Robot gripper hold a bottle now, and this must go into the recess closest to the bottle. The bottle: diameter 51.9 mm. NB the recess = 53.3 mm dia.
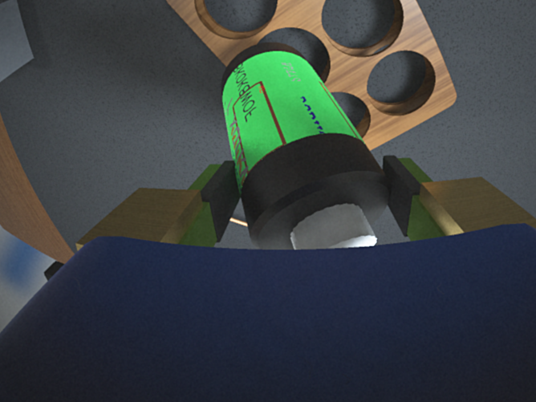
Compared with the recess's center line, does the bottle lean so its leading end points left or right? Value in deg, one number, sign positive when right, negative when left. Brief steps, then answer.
Leading end at x=266, y=82
50 mm back along its center line: x=291, y=142
If it were straight, that would be at x=253, y=136
The difference has a component of 38.6 px right
At about 2.36 px/mm, that's 38.6 / 2.36 = 16.4 mm
Its back end leans asin(16.4 / 50) = 19° that way, so its leading end points left
Answer: -19
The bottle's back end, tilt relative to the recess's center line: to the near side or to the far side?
Far side
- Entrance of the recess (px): x=290, y=65
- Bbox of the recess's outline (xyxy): [250, 27, 330, 100]
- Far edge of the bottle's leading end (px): x=260, y=116
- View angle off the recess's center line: 23°
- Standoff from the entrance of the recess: 29.0 mm
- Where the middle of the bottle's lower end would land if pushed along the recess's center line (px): x=271, y=63
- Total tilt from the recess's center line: 19°
